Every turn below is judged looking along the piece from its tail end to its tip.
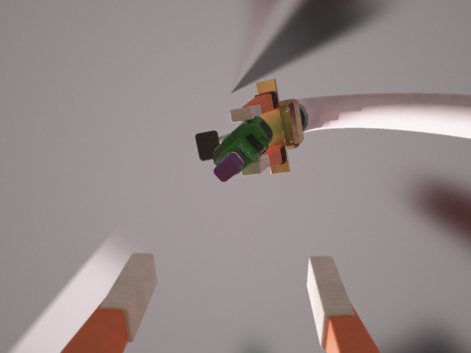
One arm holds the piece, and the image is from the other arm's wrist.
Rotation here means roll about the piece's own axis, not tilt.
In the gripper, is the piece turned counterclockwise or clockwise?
clockwise
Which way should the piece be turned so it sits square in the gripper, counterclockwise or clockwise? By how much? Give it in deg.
30° counterclockwise
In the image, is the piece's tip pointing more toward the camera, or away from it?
toward
